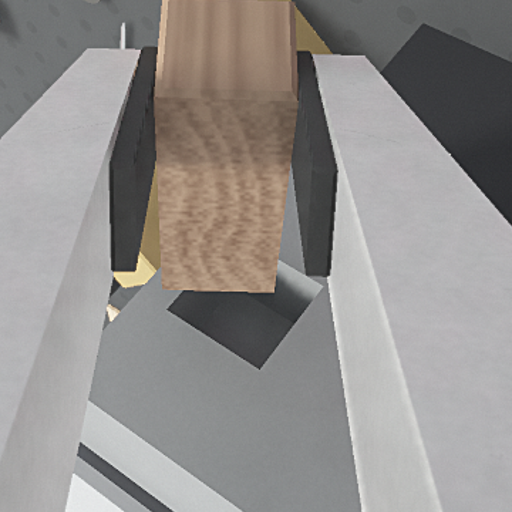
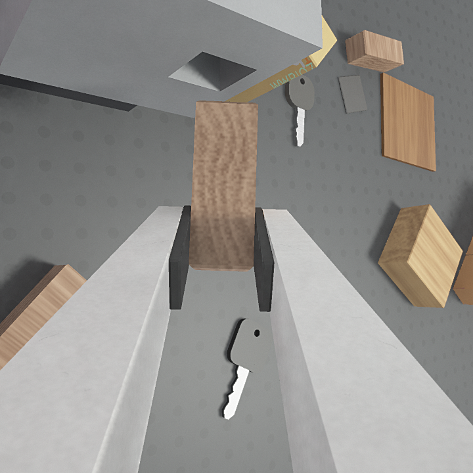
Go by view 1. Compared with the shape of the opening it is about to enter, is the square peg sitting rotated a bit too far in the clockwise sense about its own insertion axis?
No
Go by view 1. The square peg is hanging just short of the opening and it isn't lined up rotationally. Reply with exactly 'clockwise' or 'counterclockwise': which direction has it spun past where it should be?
counterclockwise
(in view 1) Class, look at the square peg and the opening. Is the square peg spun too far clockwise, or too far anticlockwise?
anticlockwise
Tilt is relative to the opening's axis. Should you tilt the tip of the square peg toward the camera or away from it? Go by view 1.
toward
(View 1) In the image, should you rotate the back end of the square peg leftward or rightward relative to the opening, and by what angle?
Leftward, 3°
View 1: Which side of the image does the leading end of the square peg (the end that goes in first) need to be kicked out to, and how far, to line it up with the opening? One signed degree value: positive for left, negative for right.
-3°
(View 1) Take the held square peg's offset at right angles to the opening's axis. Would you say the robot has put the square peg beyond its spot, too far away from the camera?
Yes
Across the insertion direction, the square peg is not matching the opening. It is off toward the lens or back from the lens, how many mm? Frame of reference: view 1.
Back from the lens, 3 mm.
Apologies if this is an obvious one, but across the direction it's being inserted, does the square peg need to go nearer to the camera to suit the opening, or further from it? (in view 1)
nearer
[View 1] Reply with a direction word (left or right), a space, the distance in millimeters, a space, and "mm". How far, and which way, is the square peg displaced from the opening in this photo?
left 4 mm
